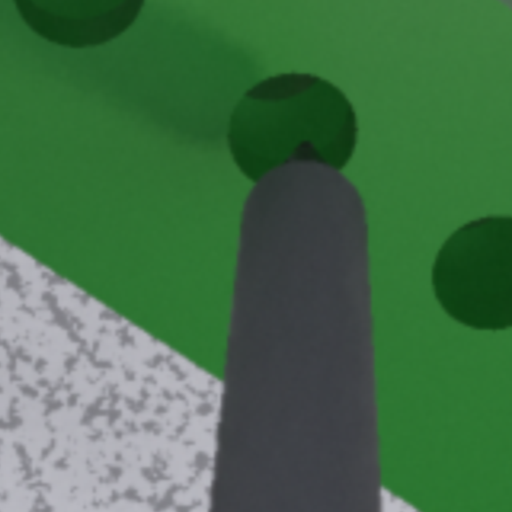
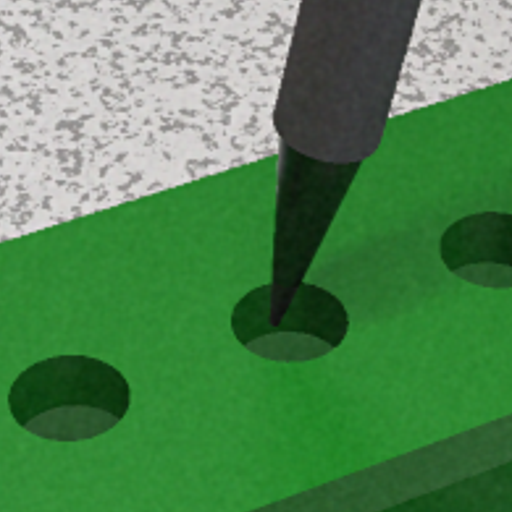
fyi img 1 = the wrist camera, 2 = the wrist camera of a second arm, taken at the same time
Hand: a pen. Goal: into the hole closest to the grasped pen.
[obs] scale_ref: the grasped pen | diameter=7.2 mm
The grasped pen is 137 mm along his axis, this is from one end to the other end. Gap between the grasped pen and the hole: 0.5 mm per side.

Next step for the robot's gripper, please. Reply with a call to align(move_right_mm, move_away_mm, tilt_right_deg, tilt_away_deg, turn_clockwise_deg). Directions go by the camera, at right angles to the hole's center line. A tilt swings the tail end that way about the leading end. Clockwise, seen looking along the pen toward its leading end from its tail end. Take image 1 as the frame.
align(-0.6, -1.0, 4, 10, 0)
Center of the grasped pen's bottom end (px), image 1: [306, 145]
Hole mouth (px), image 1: [292, 133]
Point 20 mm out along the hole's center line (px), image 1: [325, 274]
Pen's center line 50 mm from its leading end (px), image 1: [298, 427]
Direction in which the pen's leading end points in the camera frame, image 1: [0.00, -0.16, 0.99]
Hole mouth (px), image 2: [289, 321]
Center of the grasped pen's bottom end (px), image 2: [274, 323]
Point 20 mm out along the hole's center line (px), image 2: [294, 91]
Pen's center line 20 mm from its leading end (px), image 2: [336, 92]
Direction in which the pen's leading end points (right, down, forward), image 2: [-0.21, 0.64, 0.74]
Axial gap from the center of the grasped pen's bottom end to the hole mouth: 0.2 mm
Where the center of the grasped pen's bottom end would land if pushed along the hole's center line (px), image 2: [274, 325]
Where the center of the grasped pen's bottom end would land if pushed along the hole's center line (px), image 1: [305, 144]
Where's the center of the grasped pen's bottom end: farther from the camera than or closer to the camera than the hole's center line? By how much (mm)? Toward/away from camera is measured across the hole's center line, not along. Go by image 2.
Closer, 0.4 mm
